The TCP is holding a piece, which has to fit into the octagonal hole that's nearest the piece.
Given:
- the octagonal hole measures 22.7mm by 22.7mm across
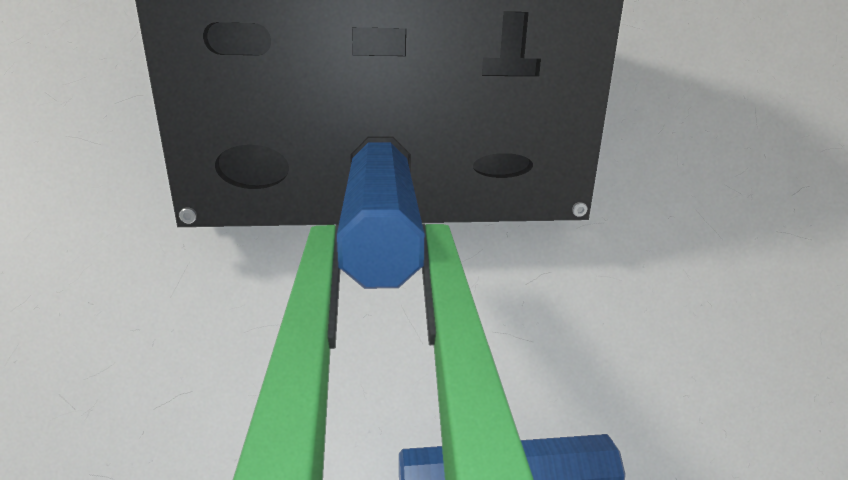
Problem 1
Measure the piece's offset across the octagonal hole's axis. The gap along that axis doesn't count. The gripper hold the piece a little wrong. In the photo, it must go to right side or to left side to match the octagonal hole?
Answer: Right side

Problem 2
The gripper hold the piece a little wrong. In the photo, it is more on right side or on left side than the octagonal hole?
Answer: Left side

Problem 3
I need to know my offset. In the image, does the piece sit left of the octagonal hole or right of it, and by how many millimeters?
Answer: Left of it, 0.6 mm

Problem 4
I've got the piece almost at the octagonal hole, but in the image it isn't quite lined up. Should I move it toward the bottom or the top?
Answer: bottom

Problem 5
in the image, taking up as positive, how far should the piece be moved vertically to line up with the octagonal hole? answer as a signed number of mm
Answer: -2.2 mm
